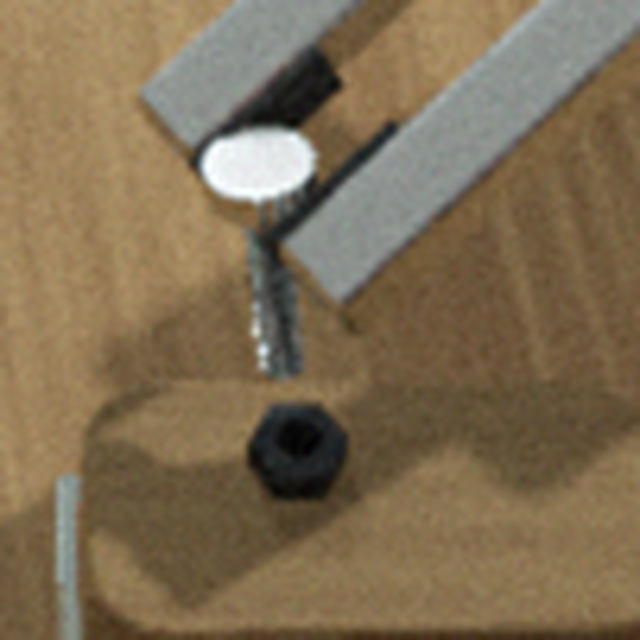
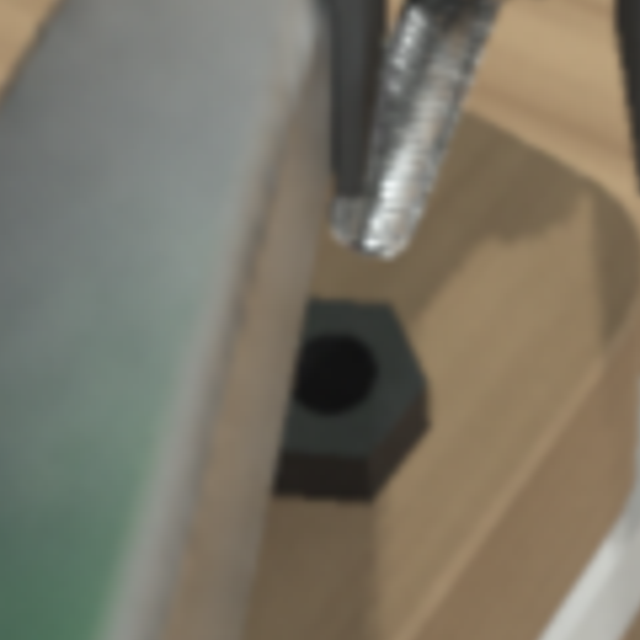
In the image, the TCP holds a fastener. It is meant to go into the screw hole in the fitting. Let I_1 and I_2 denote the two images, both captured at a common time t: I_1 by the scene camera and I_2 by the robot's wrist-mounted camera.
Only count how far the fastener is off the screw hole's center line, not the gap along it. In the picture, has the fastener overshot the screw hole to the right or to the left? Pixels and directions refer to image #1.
It has overshot to the left.
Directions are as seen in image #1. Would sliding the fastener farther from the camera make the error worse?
Yes
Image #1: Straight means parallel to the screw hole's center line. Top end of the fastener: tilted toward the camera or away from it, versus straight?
Away
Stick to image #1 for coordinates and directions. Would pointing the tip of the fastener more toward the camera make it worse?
Yes
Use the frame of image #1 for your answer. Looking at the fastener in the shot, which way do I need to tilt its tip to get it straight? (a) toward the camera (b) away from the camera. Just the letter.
b
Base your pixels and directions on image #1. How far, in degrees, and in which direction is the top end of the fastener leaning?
10° to the left
